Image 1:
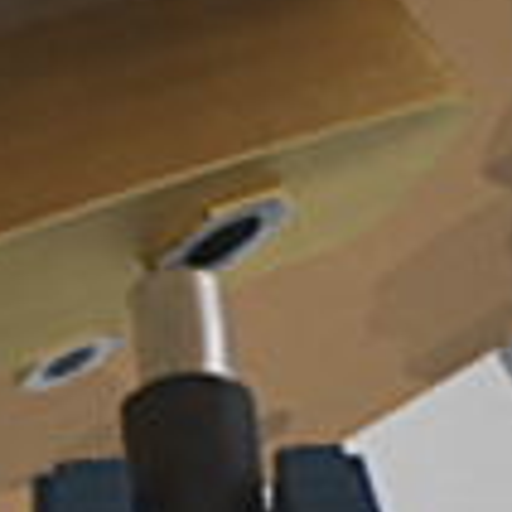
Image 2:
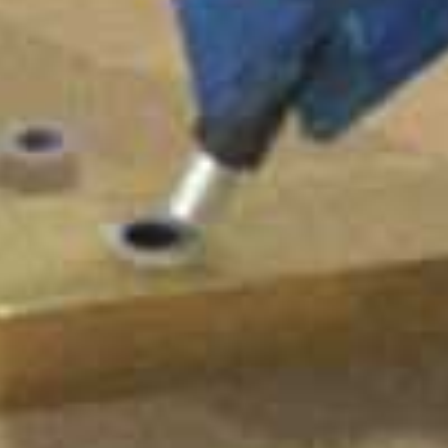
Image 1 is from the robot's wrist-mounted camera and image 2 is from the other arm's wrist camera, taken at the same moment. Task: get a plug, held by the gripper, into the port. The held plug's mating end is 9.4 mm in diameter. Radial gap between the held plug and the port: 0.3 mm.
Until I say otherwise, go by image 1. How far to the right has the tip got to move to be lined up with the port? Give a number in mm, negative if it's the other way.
6
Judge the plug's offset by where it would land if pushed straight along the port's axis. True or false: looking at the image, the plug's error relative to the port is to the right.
False
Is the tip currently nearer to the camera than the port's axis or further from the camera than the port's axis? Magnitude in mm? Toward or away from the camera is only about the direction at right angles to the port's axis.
nearer, 3 mm
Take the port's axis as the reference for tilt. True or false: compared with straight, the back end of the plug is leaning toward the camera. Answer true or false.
true
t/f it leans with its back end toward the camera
true
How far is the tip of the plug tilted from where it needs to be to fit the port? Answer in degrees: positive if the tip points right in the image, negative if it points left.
+21°
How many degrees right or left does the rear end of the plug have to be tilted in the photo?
21° right.
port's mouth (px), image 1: (221, 243)
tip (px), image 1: (172, 279)
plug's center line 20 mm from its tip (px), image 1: (193, 462)
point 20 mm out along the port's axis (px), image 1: (320, 405)
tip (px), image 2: (187, 220)
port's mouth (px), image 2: (149, 235)
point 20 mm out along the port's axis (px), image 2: (151, 126)
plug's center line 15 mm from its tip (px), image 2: (228, 143)
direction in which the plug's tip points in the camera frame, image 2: [-0.43, 0.71, 0.56]
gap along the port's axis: 2 mm
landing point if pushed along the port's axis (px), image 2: (187, 228)
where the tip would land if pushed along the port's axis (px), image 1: (164, 267)
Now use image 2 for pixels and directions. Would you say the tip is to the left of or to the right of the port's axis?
right
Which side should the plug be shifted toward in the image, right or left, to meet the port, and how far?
Left, 6 mm
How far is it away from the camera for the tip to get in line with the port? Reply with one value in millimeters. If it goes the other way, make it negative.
-3
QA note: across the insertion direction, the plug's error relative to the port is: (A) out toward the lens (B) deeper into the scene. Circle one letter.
B
